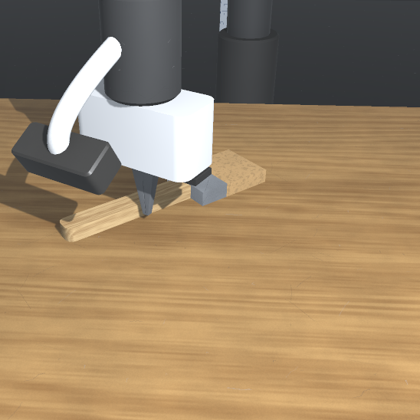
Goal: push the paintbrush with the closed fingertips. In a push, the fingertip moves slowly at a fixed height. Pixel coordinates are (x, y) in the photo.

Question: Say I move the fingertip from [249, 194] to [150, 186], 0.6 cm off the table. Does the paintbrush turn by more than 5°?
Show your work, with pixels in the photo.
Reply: In the photo, it goes mostly left.
The center of mass is at [183, 187].
The push's line passes through the center of mass.
Pushing left, through the center of mass, slides it with almost no turn.
Answer: No.
